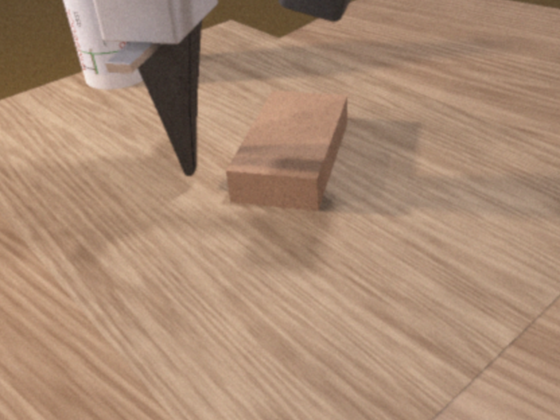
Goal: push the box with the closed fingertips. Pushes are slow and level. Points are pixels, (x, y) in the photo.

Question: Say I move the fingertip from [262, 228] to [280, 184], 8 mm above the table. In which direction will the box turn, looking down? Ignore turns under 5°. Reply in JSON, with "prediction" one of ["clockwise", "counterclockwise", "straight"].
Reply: {"prediction": "straight"}

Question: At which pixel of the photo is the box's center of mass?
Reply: [292, 144]

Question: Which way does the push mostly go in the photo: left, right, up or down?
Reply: up
